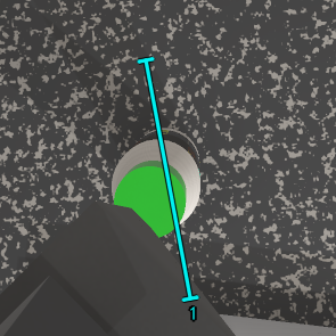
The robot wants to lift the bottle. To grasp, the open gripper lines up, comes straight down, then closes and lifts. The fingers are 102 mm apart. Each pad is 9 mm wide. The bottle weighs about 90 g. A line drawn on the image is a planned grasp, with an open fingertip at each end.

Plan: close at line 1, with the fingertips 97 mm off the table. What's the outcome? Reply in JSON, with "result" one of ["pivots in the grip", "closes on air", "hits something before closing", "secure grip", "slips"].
{"result": "secure grip"}
